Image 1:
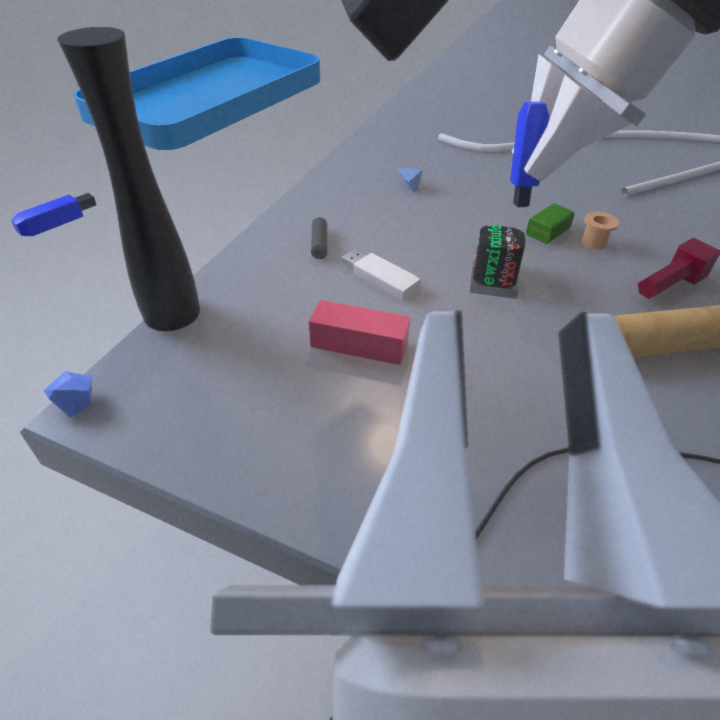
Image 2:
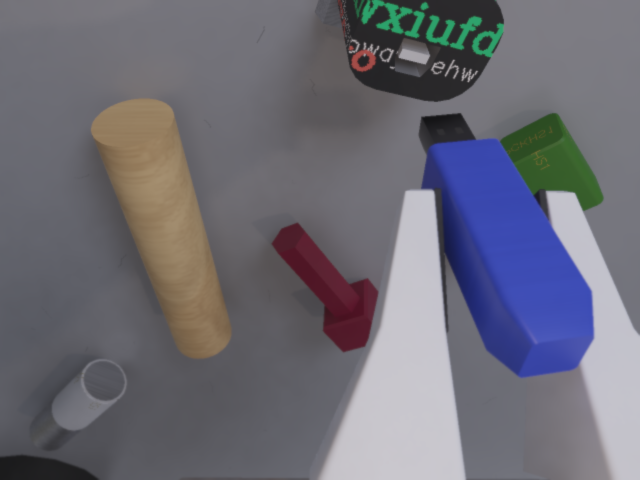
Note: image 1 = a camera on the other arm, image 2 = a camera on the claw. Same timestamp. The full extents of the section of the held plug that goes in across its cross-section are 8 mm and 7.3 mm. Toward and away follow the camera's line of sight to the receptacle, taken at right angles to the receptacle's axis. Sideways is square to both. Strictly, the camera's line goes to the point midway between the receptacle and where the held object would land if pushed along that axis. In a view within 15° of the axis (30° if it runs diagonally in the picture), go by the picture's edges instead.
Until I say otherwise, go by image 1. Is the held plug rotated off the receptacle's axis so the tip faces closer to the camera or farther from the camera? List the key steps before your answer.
Tip at (521, 205)
50 mm back along its center line: (534, 109)
If it were straight, that would be at (541, 111)
The difference has a component of 1.6 px farther from the camera
At about 0.46 px/mm, that's 1.6 / 0.46 = 3.5 mm
Its rear end leans asin(3.5 / 50) = 4° that way, so its tip points closer to the camera
=> Closer
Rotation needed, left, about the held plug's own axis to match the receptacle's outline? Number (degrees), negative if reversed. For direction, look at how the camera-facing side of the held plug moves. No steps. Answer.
17
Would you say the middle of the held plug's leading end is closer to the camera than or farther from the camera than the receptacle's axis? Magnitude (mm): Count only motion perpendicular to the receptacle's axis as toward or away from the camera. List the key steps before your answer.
Image 1: tip at (521, 205), receptacle at (508, 237)
Image 2: tip at (437, 129), receptacle at (414, 58)
Let g be the gap along the axis, d the offset away from image 1's camera, and s the offset to the right in image 1
s ≈ 3.1 mm
In image 1 it looks 18.7 mm out along the axis: 0.92 g + 0.4 d = 18.7
In image 2 it looks 0.1 mm across the axis (right is positive): 0.71 d - 0.71 s = 0.1
Solving: g = 18.9 mm, d = 3.2 mm
=> Farther, 3.2 mm
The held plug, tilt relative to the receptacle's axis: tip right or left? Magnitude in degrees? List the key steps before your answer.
Tip at (521, 205)
50 mm back along its center line: (534, 109)
If it were straight, that would be at (541, 111)
The difference has a component of 8.1 px left
At about 1.99 px/mm, that's 8.1 / 1.99 = 4.1 mm
Its rear end leans asin(4.1 / 50) = 5° that way, so its tip points right
=> Right, 5°
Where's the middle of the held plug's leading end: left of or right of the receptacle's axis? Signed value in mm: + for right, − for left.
3.1
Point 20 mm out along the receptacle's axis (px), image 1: (515, 204)
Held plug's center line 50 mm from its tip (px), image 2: (545, 337)
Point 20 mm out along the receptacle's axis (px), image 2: (433, 116)
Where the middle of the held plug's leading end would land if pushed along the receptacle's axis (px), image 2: (420, 74)
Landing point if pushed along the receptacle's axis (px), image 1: (514, 236)
